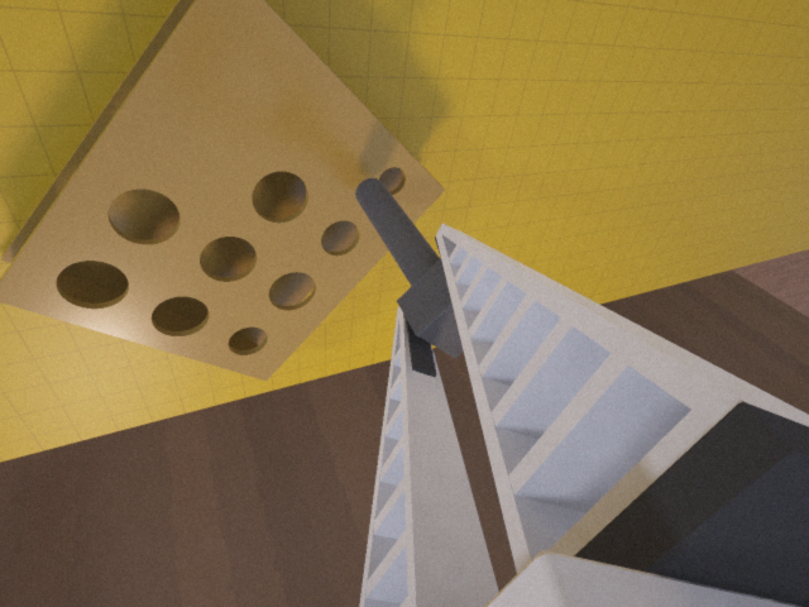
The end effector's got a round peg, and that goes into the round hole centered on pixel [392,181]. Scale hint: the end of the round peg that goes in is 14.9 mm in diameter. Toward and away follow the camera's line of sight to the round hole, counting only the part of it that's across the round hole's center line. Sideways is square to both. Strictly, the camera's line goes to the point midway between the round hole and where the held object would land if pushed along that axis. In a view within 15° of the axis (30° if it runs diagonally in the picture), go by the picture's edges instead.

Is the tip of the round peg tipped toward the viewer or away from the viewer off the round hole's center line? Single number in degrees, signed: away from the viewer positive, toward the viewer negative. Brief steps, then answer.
Tip at (370, 192)
50 mm back along its center line: (409, 248)
If it were straight, that would be at (416, 247)
The difference has a component of 4.1 px toward the viewer
At about 1.81 px/mm, that's 4.1 / 1.81 = 2.3 mm
Its tail end leans asin(2.3 / 50) = 3° that way, so its tip points away from the viewer
Answer: 3
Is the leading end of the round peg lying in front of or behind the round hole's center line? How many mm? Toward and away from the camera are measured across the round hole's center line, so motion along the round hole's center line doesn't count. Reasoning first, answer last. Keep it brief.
Tip at (370, 192), round hole at (392, 181)
Gap along the axis ≈ 9.9 mm
Pushed straight in, it lands at (362, 183)
Its miss has a component of 18.7 px toward the viewer
Scale that way ≈ 1.69 px/mm
Offset = 18.7 / 1.69 = 11.1 mm
Answer: 11.1 mm in front
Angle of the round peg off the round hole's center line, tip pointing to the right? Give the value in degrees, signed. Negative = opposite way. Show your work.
Tip at (370, 192)
50 mm back along its center line: (409, 248)
If it were straight, that would be at (416, 247)
The difference has a component of 5.8 px to the left
At about 2.49 px/mm, that's 5.8 / 2.49 = 2.3 mm
Its tail end leans asin(2.3 / 50) = 3° that way, so its tip points to the right
Answer: 3
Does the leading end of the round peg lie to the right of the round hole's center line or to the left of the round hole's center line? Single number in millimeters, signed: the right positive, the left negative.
-11.5
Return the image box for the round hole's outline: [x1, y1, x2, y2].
[378, 167, 405, 195]
